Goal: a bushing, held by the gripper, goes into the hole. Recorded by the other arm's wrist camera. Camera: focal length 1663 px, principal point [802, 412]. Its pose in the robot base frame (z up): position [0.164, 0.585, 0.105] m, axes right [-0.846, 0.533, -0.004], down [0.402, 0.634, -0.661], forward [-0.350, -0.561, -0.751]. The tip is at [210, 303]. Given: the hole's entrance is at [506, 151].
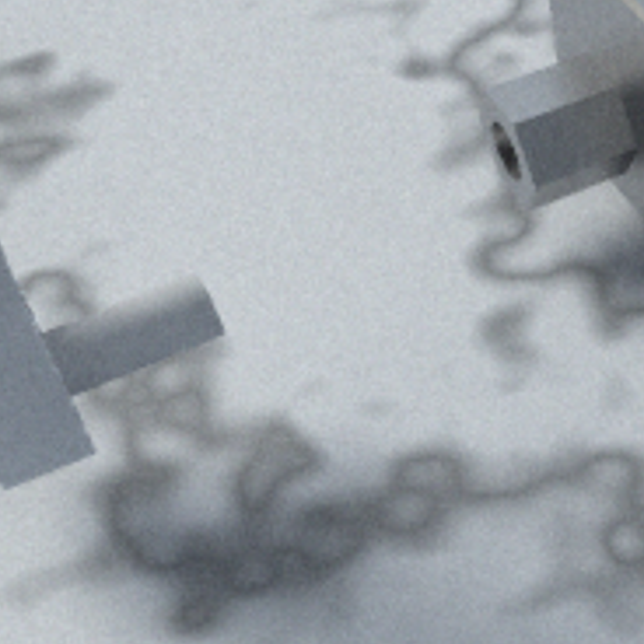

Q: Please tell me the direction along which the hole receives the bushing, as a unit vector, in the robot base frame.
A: [-1.00, 0.00, 0.00]
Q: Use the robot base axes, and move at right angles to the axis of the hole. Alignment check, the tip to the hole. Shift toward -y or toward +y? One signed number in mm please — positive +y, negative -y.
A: -8
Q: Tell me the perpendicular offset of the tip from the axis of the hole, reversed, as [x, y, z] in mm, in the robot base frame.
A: [0.0, -8.2, -2.1]
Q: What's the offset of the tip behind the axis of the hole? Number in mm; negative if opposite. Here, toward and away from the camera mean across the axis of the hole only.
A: -8
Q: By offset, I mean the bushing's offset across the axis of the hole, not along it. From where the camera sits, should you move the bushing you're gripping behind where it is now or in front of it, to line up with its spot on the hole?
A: Behind
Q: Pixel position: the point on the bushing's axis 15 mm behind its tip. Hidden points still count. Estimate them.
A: [68, 360]
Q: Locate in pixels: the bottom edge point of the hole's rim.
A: [518, 181]
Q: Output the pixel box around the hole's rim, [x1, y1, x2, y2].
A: [492, 121, 520, 181]
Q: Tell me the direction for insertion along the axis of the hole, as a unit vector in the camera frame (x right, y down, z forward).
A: [0.85, -0.40, 0.35]
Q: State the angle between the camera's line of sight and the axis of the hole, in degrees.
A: 75.2°
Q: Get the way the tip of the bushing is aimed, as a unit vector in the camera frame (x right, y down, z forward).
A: [0.84, -0.41, 0.35]
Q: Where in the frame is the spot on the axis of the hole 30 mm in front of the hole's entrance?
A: [259, 246]
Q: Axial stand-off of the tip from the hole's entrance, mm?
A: 38 mm
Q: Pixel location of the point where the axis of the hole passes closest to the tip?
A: [190, 272]
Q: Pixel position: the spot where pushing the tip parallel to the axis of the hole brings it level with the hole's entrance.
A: [535, 176]
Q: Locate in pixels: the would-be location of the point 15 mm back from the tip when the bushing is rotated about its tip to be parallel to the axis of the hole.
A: [67, 359]
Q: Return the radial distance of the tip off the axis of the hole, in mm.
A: 8 mm
